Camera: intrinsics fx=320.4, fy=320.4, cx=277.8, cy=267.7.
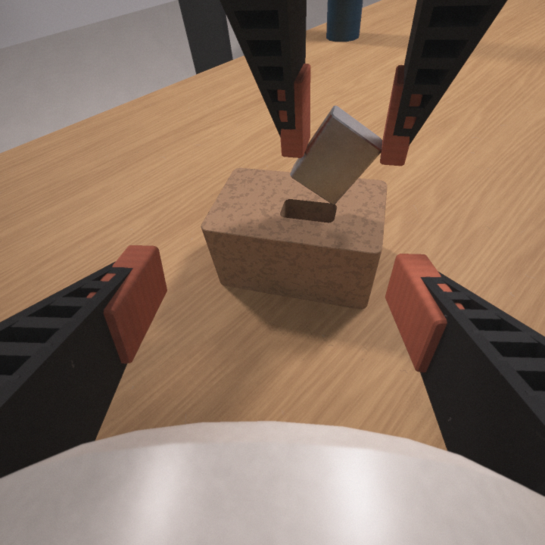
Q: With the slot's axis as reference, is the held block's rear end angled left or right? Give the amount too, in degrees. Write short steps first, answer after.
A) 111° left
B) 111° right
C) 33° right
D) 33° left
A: Leading end at [313, 185]
20 mm back along its center line: [343, 146]
If it were straight, that would be at [314, 139]
The difference has a component of 29.6 px right
At about 2.71 px/mm, that's 29.6 / 2.71 = 10.9 mm
Its rear end leans asin(10.9 / 20) = 33° that way, so its leading end points left
So: C
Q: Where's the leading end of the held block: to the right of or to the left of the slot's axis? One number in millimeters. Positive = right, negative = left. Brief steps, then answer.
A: Leading end at [313, 185], slot at [308, 210]
Gap along the axis ≈ 14.0 mm
Pushed straight in, it lands at [313, 210]
Its miss has a component of 5.0 px right
Scale that way ≈ 2.22 px/mm
Offset = 5.0 / 2.22 = 2.3 mm
So: 2.3
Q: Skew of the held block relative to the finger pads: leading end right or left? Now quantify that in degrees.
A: left, 32°
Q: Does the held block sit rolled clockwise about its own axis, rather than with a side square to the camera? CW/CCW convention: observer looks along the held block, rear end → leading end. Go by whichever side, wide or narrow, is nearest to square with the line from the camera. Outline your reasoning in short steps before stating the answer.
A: Across its leading end, its midline runs from [292, 170] to [334, 198]
Square to the camera, that would run from [293, 168] to [334, 201]
So it's rolled about 11° counterclockwise
So: no
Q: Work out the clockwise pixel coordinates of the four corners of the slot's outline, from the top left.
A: [285, 198], [337, 204], [333, 223], [278, 216]
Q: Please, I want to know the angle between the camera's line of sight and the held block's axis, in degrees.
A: 62°
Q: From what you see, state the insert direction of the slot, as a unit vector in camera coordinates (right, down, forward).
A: [0.07, 0.64, 0.77]
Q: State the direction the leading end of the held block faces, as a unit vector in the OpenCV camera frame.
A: [-0.48, 0.54, 0.69]
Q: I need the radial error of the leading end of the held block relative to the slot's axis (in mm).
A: 2.3 mm
